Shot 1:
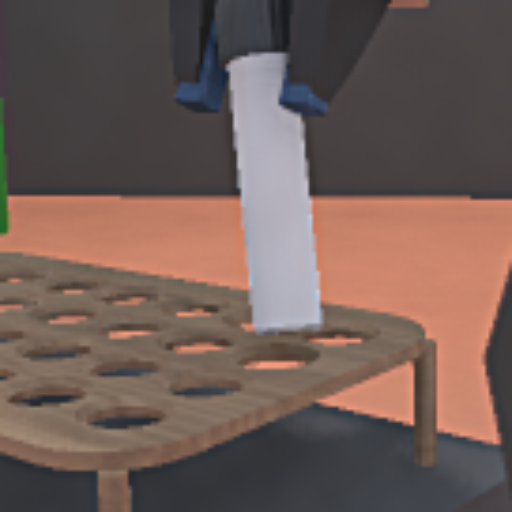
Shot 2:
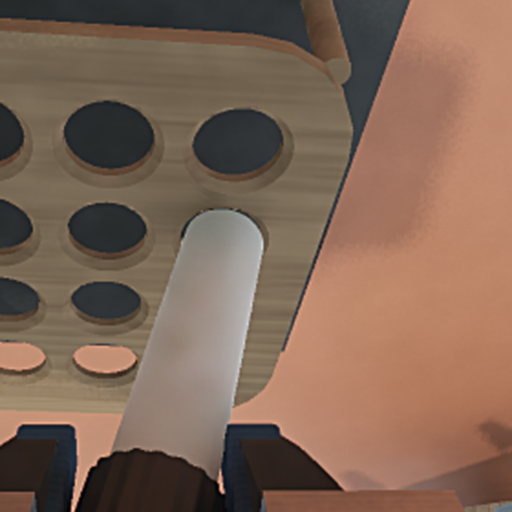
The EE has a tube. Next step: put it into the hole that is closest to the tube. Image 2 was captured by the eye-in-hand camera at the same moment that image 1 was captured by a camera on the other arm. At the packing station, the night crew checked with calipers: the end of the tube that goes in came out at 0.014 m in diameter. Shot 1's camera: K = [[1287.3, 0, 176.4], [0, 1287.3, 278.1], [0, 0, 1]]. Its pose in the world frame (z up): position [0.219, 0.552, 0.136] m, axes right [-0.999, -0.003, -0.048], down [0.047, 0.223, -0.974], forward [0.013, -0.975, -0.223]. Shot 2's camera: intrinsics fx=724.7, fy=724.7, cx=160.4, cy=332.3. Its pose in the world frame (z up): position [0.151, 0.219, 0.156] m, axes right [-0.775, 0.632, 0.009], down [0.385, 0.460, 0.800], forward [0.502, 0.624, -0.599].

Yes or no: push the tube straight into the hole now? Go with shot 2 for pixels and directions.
No. Tilt the tube's rear end 11.2° right and 13.2° farther from the camera, pivoting on its tip. Shift the tube 0.8 mm left and 4.7 mm farther from the camera. Then push it straight in.
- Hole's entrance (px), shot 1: (275, 355)
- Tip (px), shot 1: (288, 332)
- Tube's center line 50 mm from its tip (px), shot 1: (264, 90)
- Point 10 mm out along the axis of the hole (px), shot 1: (273, 307)
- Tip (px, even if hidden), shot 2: (224, 240)
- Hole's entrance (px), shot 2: (220, 243)
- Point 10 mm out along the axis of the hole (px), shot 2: (223, 284)
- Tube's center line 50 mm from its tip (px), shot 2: (166, 457)
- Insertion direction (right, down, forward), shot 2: [-0.01, -0.80, 0.60]
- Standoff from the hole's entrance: 3.8 mm
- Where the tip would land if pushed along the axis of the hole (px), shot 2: (223, 225)
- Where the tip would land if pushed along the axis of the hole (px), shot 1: (289, 350)
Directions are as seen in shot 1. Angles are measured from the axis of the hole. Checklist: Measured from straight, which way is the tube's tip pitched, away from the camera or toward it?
The tip is pitched 16.8° toward the camera.
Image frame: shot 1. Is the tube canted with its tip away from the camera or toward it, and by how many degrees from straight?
Tip toward the camera, 16.8°
